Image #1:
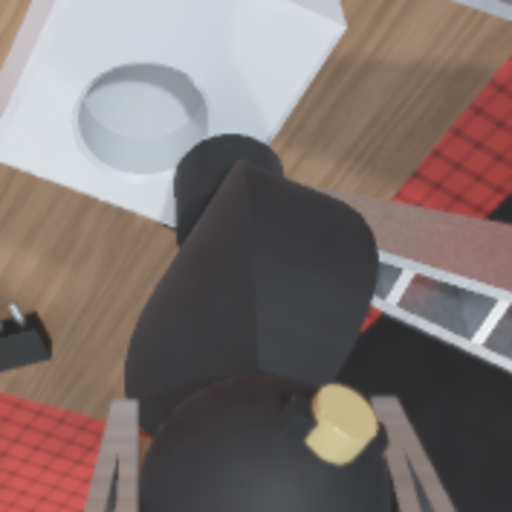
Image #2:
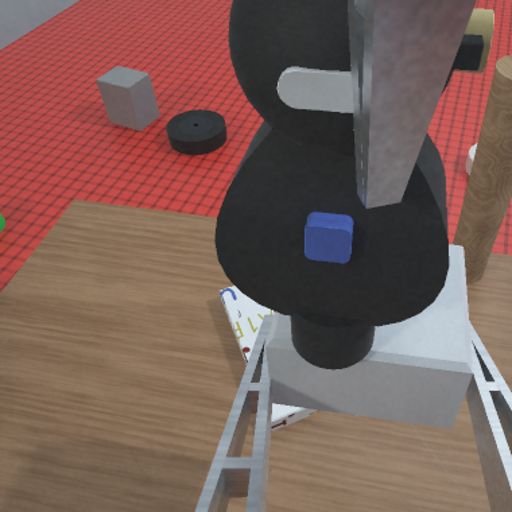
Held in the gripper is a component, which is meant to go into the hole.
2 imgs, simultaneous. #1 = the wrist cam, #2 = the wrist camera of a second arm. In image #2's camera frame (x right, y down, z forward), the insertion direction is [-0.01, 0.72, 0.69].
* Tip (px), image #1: (228, 177)
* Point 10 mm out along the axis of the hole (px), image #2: (355, 254)
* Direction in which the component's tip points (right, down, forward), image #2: [-0.01, 0.72, 0.69]
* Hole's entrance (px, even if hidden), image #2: (353, 284)
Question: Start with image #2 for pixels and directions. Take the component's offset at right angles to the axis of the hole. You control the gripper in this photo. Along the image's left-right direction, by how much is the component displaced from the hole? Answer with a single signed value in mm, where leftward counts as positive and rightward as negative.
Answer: +4 mm
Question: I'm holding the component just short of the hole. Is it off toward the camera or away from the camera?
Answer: It's off toward the camera.
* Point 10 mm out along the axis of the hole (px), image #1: (144, 163)
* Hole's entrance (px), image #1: (143, 125)
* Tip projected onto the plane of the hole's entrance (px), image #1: (228, 176)
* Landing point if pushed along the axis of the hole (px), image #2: (332, 337)
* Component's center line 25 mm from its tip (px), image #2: (335, 251)
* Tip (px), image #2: (332, 336)
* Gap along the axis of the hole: 0.0 cm
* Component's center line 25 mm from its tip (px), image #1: (240, 282)
